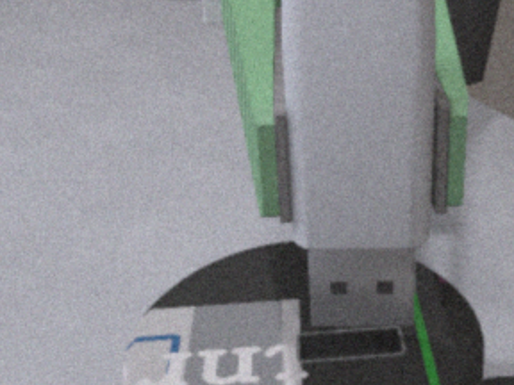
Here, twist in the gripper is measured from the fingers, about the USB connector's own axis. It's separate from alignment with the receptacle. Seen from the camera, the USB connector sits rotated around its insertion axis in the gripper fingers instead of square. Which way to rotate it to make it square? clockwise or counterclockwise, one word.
counterclockwise

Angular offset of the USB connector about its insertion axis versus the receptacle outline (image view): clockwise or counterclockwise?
clockwise

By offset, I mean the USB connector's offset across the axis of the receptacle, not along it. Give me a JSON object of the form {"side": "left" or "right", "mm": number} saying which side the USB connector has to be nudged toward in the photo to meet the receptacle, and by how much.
{"side": "left", "mm": 1.6}
